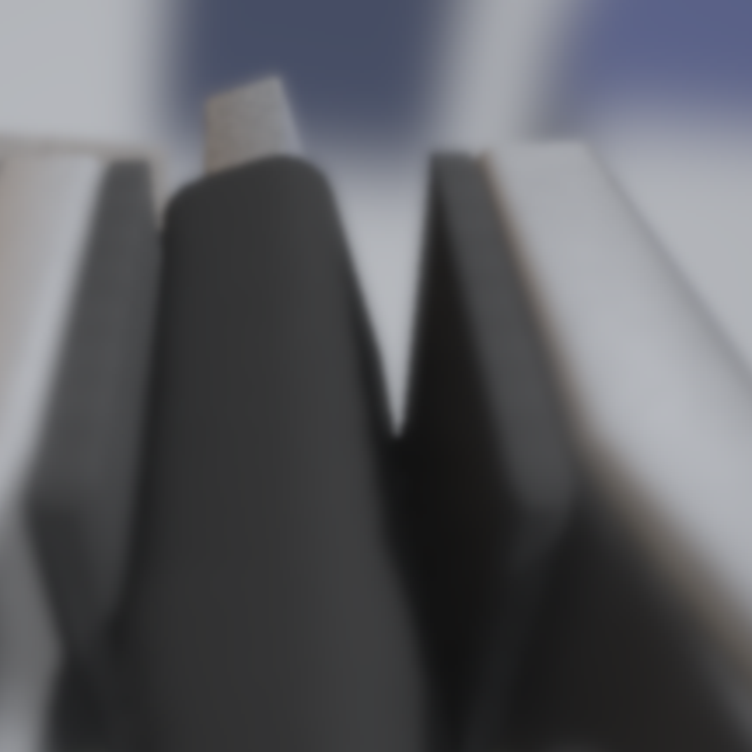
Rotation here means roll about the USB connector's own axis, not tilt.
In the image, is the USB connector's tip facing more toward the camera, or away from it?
away

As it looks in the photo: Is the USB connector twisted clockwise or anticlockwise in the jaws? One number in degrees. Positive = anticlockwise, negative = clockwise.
16.3

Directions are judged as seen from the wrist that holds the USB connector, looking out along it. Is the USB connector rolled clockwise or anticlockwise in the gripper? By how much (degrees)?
16.3° anticlockwise

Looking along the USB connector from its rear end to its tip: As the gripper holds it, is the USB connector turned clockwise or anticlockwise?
anticlockwise

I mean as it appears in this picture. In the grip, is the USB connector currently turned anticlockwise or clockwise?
anticlockwise
